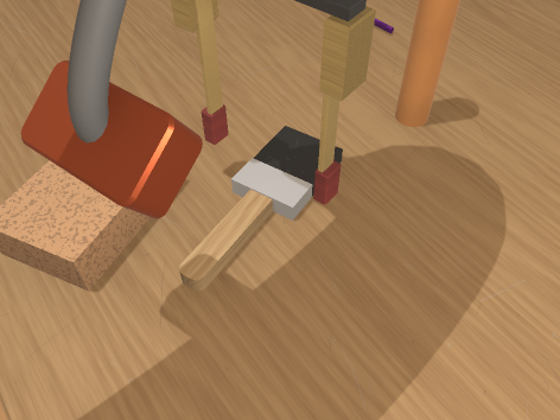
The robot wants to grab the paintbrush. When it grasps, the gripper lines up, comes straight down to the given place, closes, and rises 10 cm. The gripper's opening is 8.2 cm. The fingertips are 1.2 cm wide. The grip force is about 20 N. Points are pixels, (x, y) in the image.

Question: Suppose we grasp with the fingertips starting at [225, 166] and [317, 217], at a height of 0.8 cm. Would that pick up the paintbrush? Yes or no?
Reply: Yes
